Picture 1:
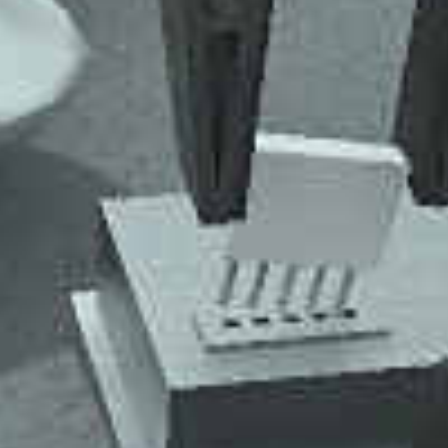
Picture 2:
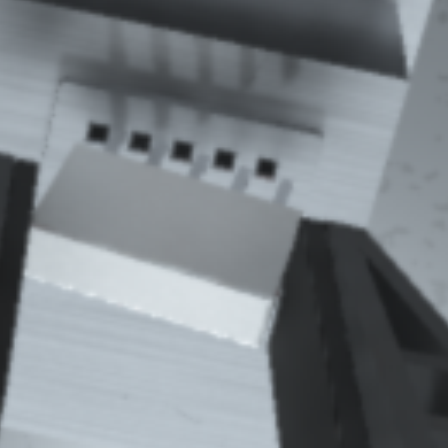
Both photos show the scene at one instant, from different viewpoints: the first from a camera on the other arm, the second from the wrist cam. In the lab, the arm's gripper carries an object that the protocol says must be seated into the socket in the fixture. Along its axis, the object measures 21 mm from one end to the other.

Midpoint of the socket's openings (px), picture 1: [290, 317]
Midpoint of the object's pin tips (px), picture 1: [278, 309]
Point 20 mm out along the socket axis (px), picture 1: [304, 168]
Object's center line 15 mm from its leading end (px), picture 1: [313, 197]
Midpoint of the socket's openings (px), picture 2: [182, 151]
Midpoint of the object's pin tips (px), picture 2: [203, 159]
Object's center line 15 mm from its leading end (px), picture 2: [162, 246]
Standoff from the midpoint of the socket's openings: 1.6 mm
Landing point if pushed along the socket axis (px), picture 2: [203, 150]
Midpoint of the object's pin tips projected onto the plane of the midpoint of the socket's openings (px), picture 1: [277, 321]
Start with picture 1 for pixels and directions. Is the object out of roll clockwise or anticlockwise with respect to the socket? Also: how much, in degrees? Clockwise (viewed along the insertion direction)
0 degrees
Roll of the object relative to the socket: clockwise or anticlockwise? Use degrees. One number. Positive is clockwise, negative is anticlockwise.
0
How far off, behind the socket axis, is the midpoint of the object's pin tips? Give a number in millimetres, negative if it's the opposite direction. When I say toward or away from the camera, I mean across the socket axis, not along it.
-1.0
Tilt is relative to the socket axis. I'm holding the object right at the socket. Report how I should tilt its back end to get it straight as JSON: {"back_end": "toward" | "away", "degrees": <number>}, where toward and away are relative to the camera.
{"back_end": "toward", "degrees": 5}
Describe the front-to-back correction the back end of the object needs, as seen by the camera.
Leaning toward the camera
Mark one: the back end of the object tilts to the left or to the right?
right
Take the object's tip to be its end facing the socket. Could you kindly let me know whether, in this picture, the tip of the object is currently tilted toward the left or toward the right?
The tip is tilted toward the left.
